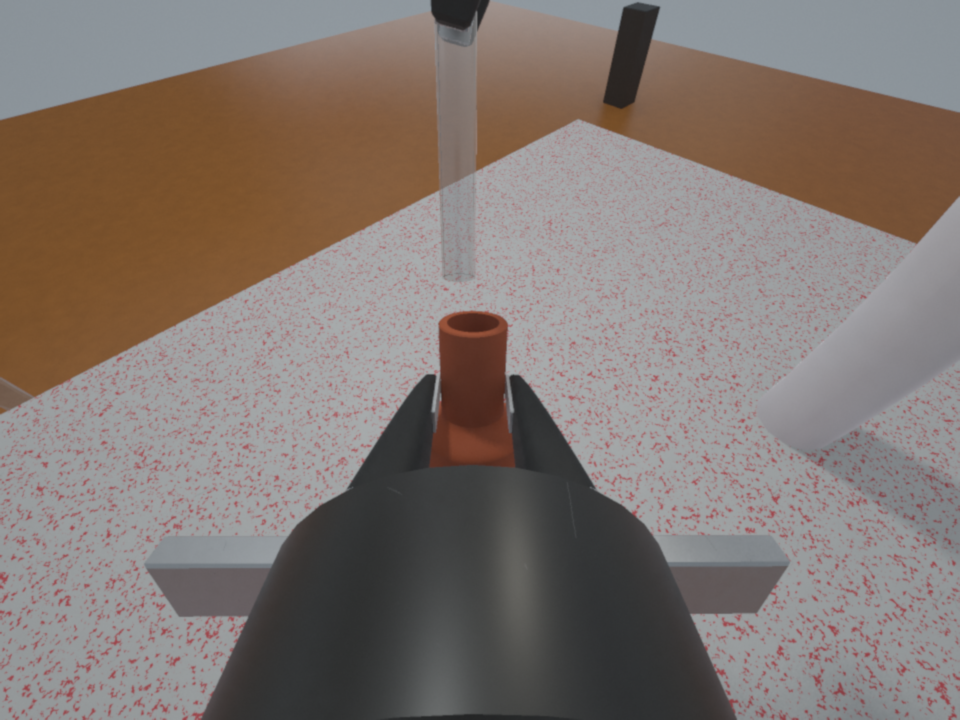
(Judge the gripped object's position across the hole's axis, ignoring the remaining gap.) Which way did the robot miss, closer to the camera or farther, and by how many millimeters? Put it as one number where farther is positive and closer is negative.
+3.7 mm

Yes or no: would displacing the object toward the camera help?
Yes

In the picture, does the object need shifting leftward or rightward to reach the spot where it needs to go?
It needs shifting rightward.

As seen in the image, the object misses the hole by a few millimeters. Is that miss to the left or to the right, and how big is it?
To the left, 4.2 mm
